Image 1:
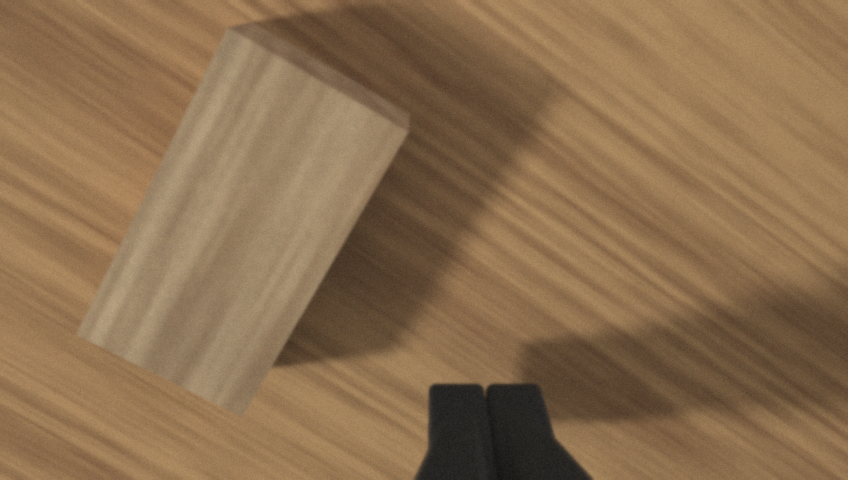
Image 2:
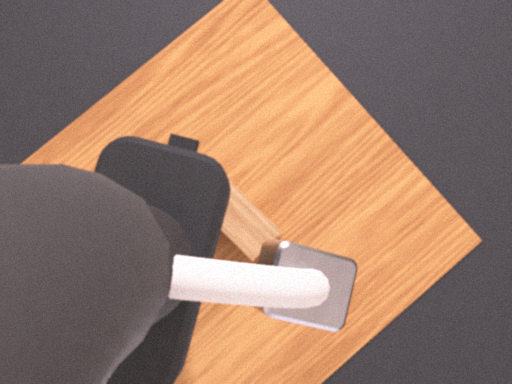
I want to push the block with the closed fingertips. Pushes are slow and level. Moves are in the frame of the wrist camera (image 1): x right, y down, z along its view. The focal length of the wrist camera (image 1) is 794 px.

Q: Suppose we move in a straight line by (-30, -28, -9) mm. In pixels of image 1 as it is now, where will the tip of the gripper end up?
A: (277, 246)

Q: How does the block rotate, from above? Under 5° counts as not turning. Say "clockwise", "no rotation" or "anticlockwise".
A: no rotation
